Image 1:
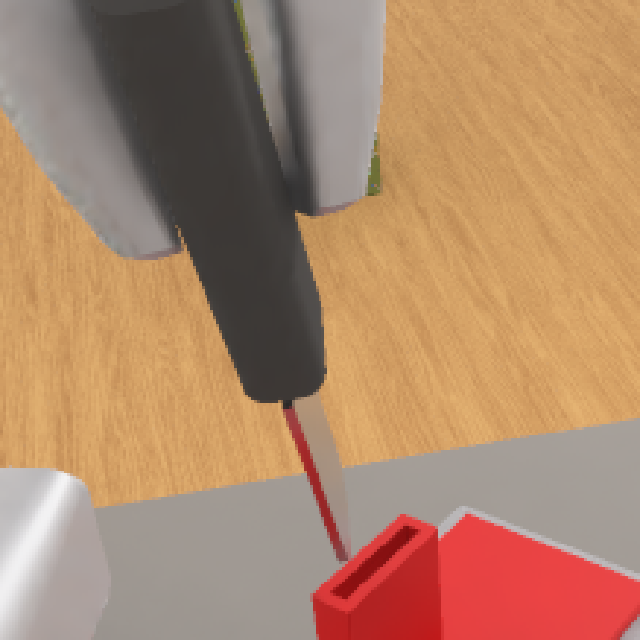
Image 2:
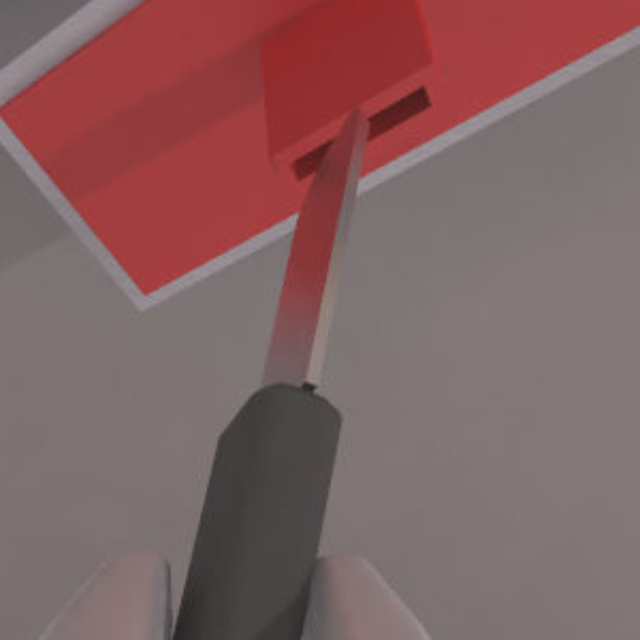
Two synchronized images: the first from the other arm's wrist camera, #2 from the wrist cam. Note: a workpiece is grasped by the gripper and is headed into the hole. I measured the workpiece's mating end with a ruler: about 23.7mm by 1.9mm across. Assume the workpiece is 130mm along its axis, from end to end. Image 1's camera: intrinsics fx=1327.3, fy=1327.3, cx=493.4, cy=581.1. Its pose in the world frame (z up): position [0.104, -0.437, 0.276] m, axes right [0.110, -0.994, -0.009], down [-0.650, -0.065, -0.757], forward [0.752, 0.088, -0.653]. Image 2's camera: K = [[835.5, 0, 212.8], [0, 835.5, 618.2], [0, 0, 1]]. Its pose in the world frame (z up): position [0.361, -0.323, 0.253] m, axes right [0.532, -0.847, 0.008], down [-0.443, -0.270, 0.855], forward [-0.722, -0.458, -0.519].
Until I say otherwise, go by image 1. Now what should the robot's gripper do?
Swing the workpiece's tail end 7.1° to the right and 17.9° away from the viewer, pivoting on its tip. Turn it 38.7° clockwise, as seen from its tail end. Move the workpiece 5.3 mm to the right and 1.8 mm toward the viewer. Then guide it straight in.
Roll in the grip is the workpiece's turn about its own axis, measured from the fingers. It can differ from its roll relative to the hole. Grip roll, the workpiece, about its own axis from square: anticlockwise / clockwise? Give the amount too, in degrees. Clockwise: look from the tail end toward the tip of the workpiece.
19.6° clockwise
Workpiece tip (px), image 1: (347, 532)
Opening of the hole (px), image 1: (376, 561)
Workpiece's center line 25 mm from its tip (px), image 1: (322, 459)
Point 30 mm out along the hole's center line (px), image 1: (365, 438)
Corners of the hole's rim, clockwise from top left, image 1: (329, 593), (405, 524), (420, 530), (345, 600)
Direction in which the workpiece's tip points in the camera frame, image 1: [0.09, 0.51, 0.86]
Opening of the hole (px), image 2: (358, 136)
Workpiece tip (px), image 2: (338, 137)
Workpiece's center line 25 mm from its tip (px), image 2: (313, 258)
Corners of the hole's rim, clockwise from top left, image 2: (288, 164), (424, 85), (431, 106), (297, 181)
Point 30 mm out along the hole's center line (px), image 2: (376, 241)
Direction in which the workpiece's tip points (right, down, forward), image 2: [0.20, -0.94, 0.28]
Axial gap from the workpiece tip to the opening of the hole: 6.6 mm
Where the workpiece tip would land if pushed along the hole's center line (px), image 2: (335, 116)
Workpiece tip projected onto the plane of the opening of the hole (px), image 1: (349, 557)
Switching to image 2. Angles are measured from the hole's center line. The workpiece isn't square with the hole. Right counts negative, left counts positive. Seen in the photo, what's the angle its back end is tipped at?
16.0°
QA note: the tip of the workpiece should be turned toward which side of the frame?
Left
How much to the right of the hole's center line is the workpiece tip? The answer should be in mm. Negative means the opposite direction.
-3.2
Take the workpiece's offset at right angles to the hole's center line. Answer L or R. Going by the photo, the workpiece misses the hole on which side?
L
